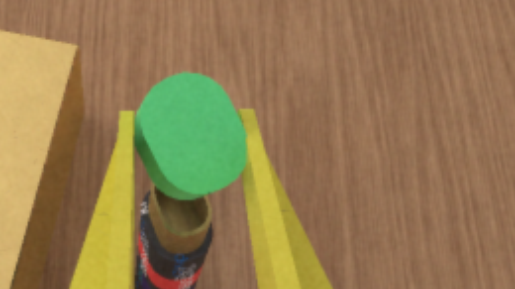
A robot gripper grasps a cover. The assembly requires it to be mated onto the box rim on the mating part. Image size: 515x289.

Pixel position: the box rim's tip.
(181, 200)
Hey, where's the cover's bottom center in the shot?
(180, 144)
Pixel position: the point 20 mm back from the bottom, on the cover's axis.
(194, 132)
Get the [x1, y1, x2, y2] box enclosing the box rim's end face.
[150, 165, 211, 236]
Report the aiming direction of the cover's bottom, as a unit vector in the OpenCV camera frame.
[-0.10, 0.22, 0.97]
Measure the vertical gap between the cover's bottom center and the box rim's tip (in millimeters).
31.8 mm
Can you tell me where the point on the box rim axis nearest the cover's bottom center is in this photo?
(190, 155)
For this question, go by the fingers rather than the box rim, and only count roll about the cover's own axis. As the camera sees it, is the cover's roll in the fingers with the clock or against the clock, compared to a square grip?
against the clock
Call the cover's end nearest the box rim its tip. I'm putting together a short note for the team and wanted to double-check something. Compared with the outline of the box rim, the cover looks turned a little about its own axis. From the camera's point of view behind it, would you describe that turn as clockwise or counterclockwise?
Counterclockwise
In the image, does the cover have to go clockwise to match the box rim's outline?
Yes.
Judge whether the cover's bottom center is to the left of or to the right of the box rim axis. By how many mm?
left, 2.7 mm
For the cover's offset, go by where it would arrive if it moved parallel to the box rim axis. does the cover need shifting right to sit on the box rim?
yes
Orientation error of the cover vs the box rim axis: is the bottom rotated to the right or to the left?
left
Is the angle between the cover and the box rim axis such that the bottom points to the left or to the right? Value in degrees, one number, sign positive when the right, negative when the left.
-7
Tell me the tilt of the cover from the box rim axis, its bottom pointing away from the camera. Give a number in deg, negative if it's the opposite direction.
14
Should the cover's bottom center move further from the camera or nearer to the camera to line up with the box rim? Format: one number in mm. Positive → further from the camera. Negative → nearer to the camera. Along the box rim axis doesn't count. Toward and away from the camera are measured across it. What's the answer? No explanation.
-2.2
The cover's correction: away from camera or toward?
Toward the camera.
